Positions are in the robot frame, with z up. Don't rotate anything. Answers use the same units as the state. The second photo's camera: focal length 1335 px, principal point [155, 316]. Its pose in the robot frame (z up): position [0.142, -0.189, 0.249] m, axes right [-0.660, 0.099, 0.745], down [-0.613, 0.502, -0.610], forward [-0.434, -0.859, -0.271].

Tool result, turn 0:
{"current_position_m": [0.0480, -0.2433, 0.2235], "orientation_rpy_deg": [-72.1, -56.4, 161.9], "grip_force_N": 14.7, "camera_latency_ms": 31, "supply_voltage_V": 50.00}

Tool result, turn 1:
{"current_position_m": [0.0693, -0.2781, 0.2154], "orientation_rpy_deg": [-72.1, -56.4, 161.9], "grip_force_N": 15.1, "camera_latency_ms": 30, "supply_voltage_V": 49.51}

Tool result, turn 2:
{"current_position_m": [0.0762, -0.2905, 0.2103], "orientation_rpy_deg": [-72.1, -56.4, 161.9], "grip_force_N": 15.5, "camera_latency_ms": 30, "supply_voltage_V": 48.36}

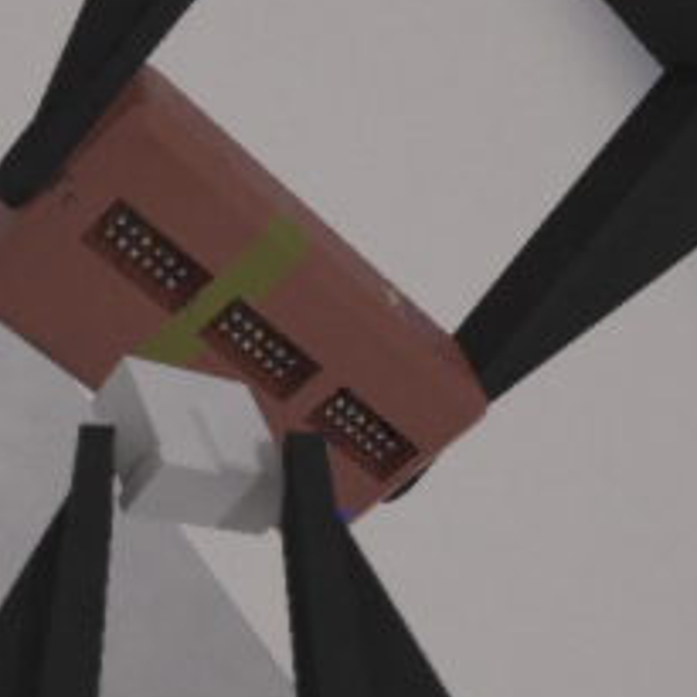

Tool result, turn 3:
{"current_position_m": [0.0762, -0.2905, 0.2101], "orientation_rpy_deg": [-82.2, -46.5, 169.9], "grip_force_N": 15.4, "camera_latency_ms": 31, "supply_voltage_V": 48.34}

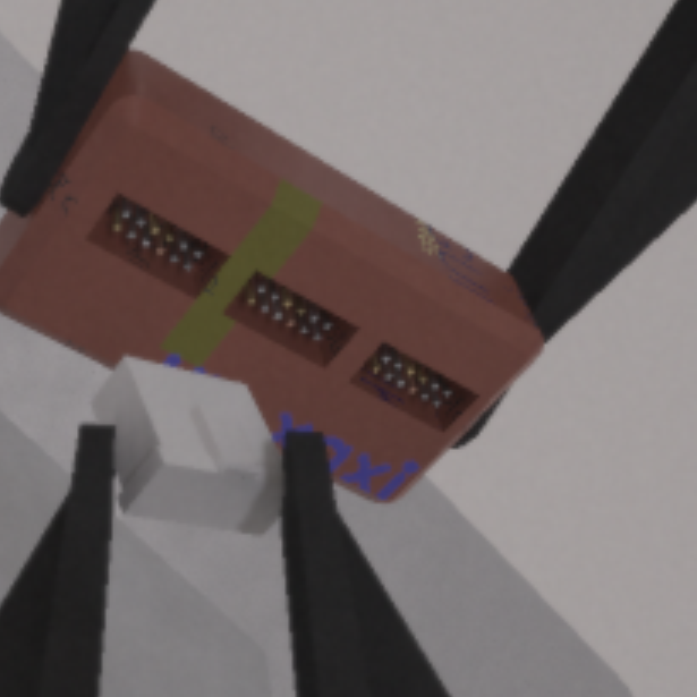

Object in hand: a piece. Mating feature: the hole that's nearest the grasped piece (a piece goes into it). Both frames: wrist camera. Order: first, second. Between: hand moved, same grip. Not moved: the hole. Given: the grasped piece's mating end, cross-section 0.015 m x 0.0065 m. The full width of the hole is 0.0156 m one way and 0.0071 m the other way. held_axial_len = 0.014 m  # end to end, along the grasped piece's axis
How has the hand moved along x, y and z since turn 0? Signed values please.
[0.0282, -0.0472, -0.0134]
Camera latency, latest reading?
31 ms
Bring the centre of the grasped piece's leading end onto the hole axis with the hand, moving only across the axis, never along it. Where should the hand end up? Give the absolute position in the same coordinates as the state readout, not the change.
[0.0761, -0.2905, 0.2102]
